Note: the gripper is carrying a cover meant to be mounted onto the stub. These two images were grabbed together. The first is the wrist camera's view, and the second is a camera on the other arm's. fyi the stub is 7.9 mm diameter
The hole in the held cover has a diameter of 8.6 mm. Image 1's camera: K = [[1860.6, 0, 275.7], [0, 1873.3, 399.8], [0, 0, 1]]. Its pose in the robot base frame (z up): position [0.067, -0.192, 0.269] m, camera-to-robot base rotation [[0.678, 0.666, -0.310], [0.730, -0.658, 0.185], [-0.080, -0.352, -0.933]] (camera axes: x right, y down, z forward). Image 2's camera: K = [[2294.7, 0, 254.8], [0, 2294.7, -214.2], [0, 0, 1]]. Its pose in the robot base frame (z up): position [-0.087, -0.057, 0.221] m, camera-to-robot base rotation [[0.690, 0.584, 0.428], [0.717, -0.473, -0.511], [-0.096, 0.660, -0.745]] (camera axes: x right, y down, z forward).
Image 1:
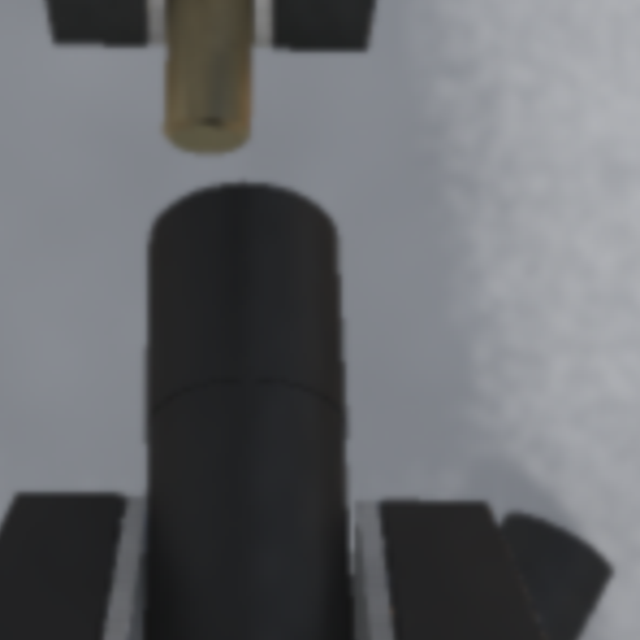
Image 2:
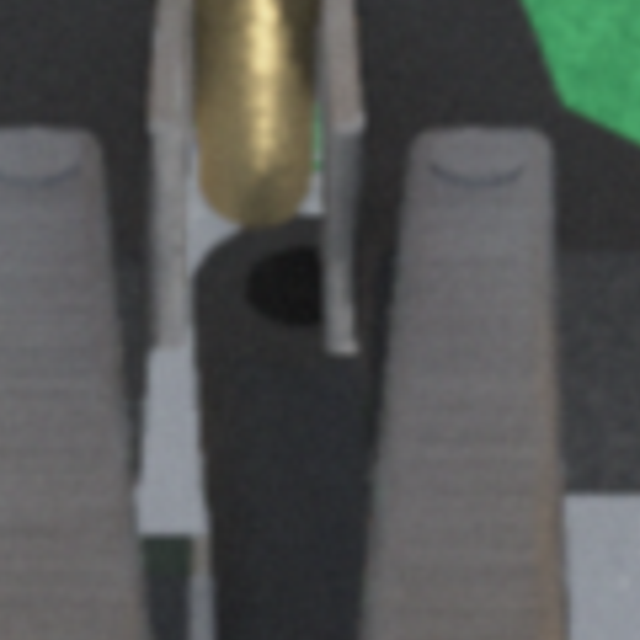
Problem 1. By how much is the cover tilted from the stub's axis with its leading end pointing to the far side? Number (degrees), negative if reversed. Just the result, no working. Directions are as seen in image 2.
19
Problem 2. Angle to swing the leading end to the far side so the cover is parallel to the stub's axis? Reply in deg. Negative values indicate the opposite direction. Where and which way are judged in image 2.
-19
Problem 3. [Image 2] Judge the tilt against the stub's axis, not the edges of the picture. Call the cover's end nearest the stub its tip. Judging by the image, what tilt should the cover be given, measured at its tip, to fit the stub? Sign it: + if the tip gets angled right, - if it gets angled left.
2°
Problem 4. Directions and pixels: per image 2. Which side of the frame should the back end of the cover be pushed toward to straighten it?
Left
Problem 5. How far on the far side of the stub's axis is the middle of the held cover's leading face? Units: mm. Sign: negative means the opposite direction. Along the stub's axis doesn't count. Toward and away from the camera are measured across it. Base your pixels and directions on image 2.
-2.2
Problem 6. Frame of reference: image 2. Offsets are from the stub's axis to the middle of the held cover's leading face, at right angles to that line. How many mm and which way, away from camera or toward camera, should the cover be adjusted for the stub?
2.2 mm away from the camera.
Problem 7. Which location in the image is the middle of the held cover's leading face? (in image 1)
(243, 240)
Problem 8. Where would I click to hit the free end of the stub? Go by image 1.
(206, 141)
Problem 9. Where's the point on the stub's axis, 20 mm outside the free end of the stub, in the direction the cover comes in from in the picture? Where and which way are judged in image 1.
(200, 358)
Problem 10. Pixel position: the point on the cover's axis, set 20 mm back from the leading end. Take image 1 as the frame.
(246, 437)
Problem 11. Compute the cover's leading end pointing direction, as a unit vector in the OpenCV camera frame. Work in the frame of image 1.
[-0.02, -0.84, 0.54]
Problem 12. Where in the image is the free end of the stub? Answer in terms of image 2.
(255, 182)
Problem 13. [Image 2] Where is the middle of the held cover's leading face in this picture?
(304, 285)
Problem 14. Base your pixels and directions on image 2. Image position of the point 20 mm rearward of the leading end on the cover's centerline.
(311, 489)
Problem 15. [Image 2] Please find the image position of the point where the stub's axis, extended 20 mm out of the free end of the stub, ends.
(255, 324)
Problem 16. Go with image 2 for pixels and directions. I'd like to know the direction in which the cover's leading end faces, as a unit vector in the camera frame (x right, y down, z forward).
[-0.03, -0.87, -0.49]
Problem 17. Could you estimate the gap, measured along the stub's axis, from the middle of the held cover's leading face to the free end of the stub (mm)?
10.0 mm
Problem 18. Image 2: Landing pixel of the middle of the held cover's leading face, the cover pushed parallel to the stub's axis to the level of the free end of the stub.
(307, 211)
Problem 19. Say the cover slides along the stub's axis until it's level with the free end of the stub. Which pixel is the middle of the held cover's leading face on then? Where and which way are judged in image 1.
(246, 132)
